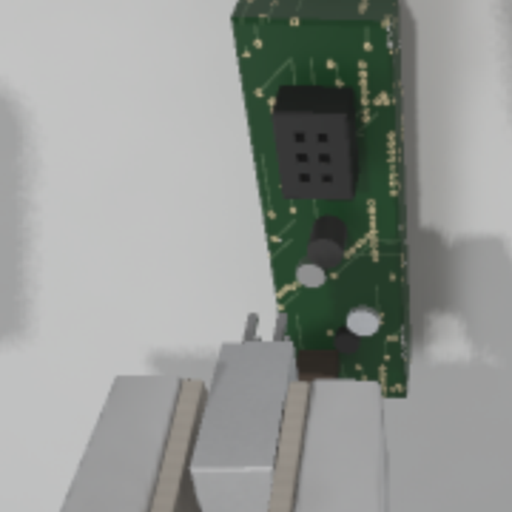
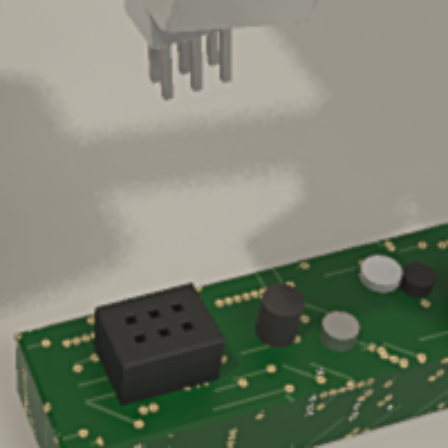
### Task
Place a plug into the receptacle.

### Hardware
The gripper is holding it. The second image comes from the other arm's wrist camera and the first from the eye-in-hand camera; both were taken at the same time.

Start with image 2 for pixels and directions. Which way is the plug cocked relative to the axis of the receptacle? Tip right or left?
Right
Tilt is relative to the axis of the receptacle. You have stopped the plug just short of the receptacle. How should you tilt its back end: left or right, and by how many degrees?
Right, 6°
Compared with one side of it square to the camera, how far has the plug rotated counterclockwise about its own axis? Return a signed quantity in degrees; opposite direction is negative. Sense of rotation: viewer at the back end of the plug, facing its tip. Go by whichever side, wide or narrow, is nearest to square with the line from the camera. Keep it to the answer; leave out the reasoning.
+22
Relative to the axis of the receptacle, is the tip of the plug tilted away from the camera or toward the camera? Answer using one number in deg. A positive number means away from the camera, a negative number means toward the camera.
-1
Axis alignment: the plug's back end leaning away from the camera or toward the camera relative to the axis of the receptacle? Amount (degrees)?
Away, 1°
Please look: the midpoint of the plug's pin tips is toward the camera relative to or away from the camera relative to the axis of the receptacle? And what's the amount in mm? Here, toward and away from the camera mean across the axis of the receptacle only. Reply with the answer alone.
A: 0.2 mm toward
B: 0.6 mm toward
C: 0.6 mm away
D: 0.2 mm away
C
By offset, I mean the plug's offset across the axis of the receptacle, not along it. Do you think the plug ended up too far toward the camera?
No
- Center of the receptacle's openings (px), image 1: [313, 159]
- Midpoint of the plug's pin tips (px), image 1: [271, 340]
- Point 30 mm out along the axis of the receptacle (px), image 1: [283, 275]
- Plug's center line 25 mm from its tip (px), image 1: [245, 478]
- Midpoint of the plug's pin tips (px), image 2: [190, 79]
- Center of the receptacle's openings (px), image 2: [159, 322]
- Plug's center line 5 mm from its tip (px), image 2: [189, 43]
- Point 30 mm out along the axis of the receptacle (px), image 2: [176, 164]
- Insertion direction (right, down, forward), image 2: [0.02, 0.68, 0.73]
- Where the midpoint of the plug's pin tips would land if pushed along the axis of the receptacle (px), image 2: [163, 319]
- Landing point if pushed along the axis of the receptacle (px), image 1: [316, 163]
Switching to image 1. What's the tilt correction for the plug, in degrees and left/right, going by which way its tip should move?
2° right
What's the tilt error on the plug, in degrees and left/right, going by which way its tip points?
2° left
